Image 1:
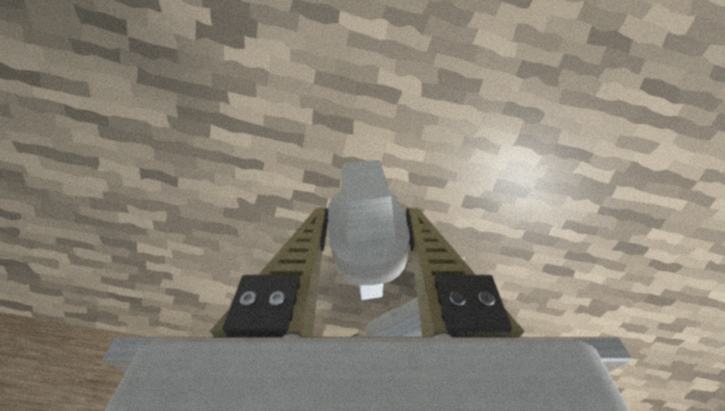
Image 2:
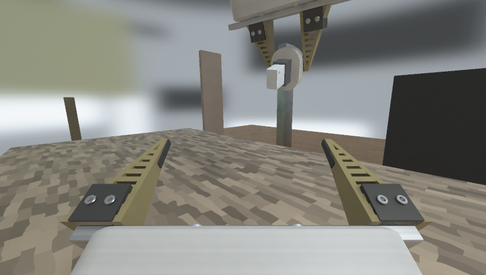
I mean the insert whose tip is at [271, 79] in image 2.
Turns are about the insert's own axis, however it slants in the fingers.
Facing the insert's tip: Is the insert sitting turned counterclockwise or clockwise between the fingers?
clockwise

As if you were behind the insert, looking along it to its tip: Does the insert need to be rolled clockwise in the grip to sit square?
yes

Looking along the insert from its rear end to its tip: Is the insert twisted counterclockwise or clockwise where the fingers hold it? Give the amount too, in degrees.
8 deg counterclockwise

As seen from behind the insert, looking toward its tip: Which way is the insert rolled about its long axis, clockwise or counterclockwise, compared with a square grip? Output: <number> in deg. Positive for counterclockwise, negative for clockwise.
+8
